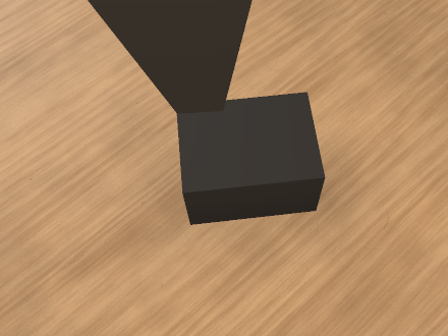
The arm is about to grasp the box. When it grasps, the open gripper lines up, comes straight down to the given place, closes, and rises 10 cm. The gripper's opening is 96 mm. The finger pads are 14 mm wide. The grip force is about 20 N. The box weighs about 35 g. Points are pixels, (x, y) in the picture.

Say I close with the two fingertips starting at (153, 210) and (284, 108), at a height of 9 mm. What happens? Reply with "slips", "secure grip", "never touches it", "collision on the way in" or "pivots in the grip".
slips
